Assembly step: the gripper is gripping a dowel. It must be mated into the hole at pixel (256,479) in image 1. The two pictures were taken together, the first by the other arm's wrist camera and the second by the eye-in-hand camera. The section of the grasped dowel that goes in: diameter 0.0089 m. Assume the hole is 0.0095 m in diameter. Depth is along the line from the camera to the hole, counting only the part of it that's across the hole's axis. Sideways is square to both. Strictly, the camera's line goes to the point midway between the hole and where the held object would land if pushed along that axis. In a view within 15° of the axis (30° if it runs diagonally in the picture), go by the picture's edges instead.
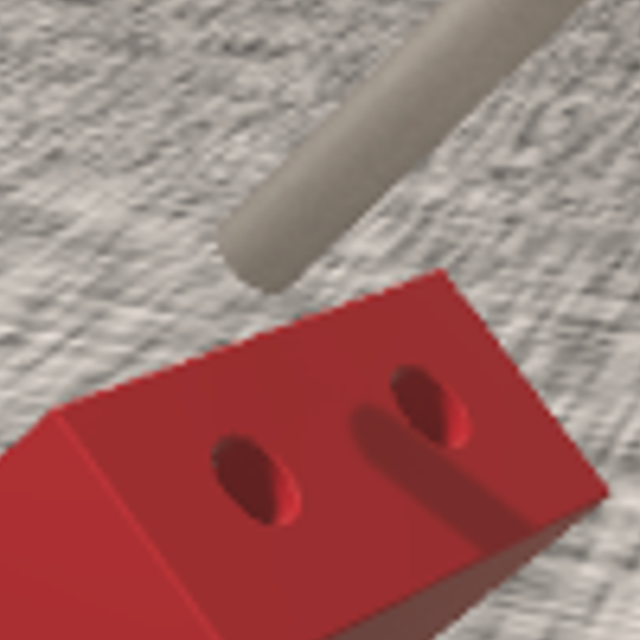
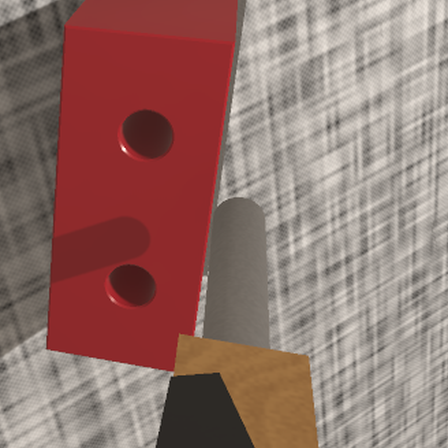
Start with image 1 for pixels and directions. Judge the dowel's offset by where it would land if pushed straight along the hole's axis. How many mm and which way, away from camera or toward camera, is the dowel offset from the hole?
14 mm away from the camera.
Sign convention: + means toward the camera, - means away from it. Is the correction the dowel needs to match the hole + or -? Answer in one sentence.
The correction is +.
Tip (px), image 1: [253, 256]
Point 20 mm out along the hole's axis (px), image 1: [396, 352]
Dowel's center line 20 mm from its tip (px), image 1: [388, 123]
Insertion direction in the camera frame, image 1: [-0.56, 0.56, 0.61]
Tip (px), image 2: [238, 220]
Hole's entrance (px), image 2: [145, 135]
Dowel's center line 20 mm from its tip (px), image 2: [237, 278]
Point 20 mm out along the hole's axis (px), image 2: [131, 180]
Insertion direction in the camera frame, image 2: [0.23, -0.38, 0.90]
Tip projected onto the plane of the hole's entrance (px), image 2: [239, 202]
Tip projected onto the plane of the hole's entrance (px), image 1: [207, 301]
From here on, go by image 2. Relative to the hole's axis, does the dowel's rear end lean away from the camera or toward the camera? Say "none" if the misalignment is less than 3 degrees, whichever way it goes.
none
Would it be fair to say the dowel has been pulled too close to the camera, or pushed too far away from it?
pushed
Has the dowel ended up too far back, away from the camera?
Yes
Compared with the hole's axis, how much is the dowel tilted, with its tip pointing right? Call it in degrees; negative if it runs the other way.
0
